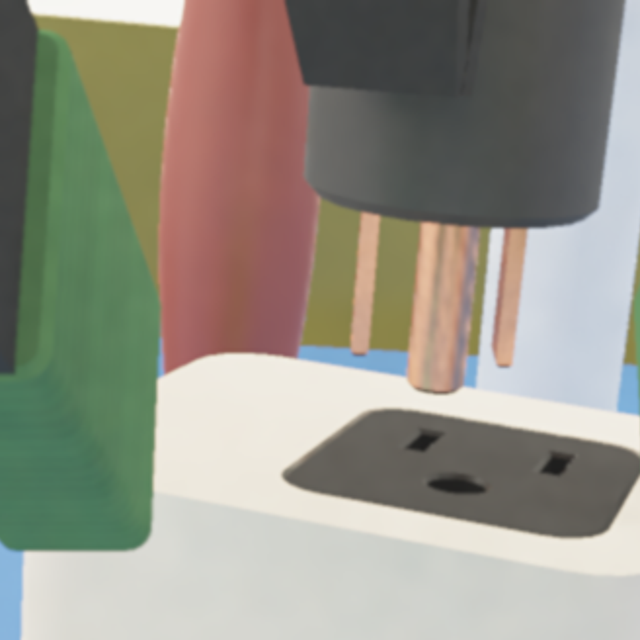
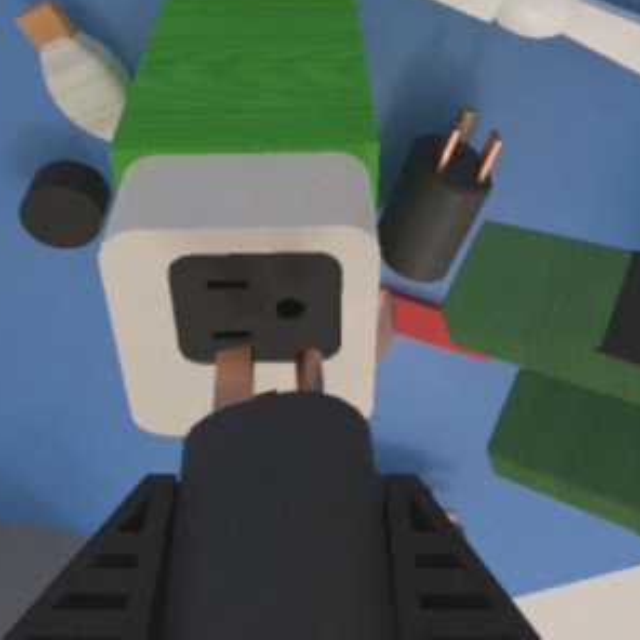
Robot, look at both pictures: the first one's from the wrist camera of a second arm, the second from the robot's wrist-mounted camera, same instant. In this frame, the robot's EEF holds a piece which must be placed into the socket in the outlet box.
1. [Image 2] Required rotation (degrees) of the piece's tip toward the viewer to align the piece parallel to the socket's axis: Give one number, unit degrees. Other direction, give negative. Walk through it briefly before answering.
Tip at (276, 364)
30 mm back along its center line: (278, 534)
If it were straight, that would be at (272, 535)
The difference has a component of 0.6 px toward the viewer
At about 3.92 px/mm, that's 0.6 / 3.92 = 0.2 mm
Its back end leans asin(0.2 / 30) = 0° that way
Answer: 0
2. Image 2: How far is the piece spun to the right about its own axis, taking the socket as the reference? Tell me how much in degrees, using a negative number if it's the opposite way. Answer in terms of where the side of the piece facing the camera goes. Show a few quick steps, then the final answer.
Across its tip, its midline runs from (232, 376) to (321, 352)
Matched to the socket, that would run from (229, 367) to (323, 362)
So it's rolled about 18° to the left
Answer: -18
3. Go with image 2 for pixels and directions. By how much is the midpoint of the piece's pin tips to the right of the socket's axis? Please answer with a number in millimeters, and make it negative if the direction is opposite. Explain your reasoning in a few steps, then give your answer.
Tip at (276, 364), socket at (257, 311)
Gap along the axis ≈ 8.9 mm
Pushed straight in, it lands at (277, 325)
Its miss has a component of 20.3 px to the right
Scale that way ≈ 5.47 px/mm
Offset = 20.3 / 5.47 = 3.7 mm
Answer: 3.7
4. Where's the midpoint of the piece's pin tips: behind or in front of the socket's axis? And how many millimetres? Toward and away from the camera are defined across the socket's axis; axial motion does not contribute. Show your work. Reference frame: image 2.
Image 2: tip at (276, 364), socket at (257, 311)
Image 1: tip at (432, 369), socket at (473, 465)
Let g be the gap along the axis, d the offset away from image 2's camera, and s the offset to the right in image 2
s ≈ 3.7 mm
In image 2 it looks 8.9 mm out along the axis: 0.72 g + 0.69 d - 0.01 s = 8.9
In image 1 it looks -4.5 mm across the axis (right is positive): -0.96 d - 0.28 s = -4.5
Solving: g = 9.0 mm, d = 3.6 mm
Answer: 3.6 mm behind
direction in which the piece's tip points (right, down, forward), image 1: [-0.09, 0.94, 0.33]
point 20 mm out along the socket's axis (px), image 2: (252, 404)
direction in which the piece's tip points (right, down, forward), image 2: [-0.06, -0.53, 0.84]
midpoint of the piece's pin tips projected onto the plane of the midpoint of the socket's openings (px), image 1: (421, 468)
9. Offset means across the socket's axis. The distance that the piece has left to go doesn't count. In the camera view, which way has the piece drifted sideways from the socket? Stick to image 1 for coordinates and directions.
To the left
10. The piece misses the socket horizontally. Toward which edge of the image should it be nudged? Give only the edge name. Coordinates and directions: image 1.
right
